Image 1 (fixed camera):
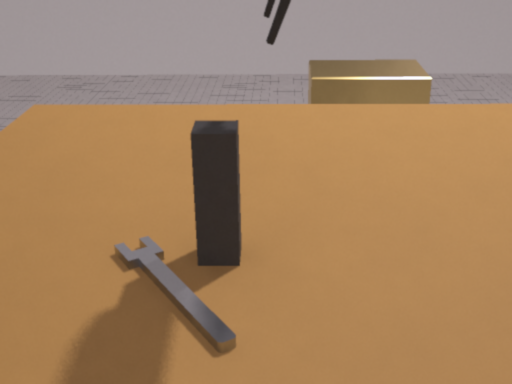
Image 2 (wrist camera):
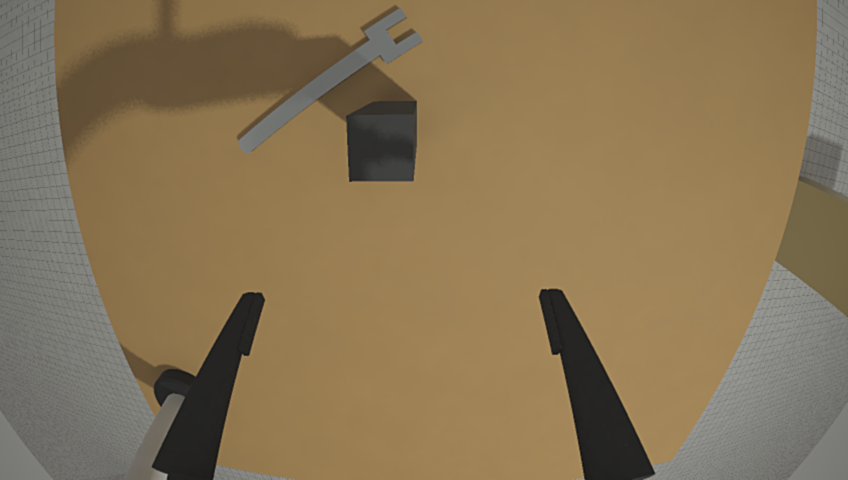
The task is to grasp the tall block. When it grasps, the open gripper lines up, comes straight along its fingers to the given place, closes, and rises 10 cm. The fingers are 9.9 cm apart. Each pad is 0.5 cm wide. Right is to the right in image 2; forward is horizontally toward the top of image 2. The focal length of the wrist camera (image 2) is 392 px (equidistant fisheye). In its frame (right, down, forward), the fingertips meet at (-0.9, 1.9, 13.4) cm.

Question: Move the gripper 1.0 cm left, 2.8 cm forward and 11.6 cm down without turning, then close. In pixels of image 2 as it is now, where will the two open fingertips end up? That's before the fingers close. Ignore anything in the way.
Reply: (311, 154) and (475, 149)

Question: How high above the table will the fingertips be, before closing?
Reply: 5.6 cm

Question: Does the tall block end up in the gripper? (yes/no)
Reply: yes
